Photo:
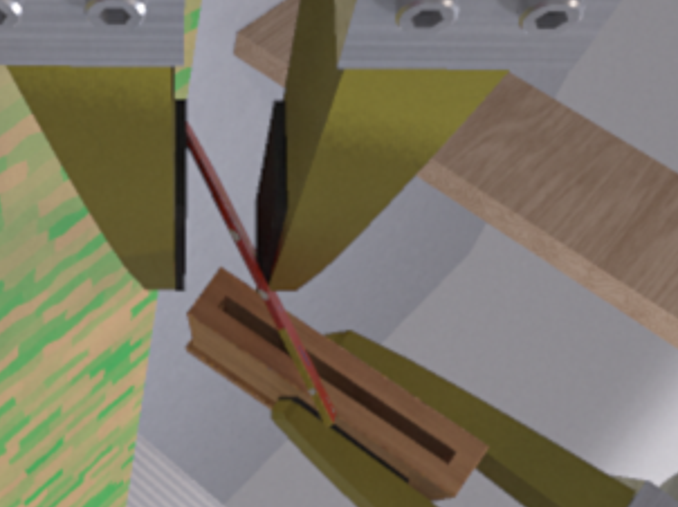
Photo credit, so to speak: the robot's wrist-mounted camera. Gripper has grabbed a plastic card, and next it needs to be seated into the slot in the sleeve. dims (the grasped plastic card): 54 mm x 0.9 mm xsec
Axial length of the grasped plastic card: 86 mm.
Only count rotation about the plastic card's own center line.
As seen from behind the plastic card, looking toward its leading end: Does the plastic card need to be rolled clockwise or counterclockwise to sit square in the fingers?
clockwise

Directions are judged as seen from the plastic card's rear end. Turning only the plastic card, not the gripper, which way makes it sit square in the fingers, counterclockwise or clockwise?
clockwise

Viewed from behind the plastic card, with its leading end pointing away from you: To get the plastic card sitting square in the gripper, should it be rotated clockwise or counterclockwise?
clockwise

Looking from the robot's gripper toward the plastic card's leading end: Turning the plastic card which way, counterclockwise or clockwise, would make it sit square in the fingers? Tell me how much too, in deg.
27° clockwise
